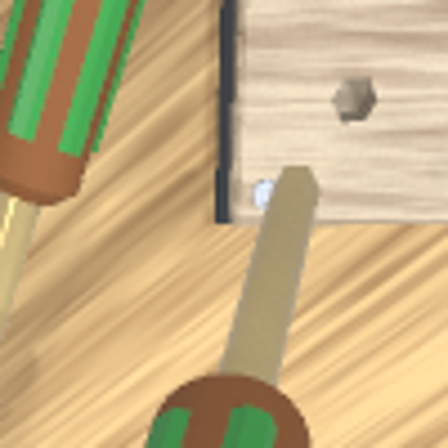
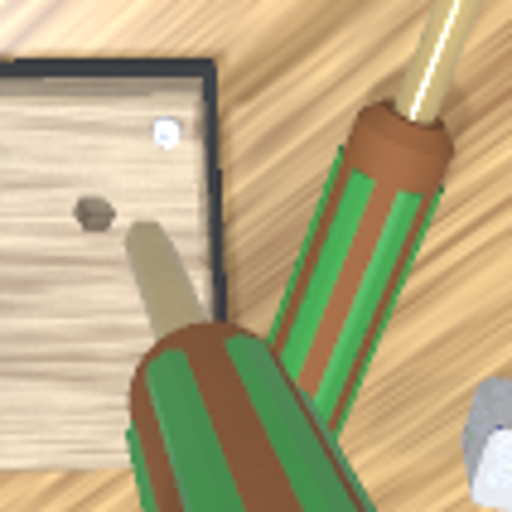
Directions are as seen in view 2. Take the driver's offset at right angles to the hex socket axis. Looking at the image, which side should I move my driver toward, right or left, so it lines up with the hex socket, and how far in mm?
Left, 9 mm

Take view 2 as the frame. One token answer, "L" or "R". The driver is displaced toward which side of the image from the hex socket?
R

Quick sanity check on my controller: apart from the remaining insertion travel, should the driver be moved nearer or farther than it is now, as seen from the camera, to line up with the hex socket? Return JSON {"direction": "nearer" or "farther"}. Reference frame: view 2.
{"direction": "farther"}

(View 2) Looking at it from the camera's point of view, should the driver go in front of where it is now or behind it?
behind

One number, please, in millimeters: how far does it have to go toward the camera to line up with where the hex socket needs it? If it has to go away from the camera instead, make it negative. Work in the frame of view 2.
-10 mm

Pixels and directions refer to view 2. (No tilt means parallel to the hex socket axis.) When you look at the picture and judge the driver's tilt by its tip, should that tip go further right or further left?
The tip should go further right.

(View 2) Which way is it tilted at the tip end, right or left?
left

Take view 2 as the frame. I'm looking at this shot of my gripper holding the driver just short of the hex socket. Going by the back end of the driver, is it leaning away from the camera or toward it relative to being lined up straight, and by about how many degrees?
Toward the camera, 12°

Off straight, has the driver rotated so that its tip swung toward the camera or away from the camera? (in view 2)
Away from the camera

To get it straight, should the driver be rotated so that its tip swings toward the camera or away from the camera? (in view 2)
Toward the camera
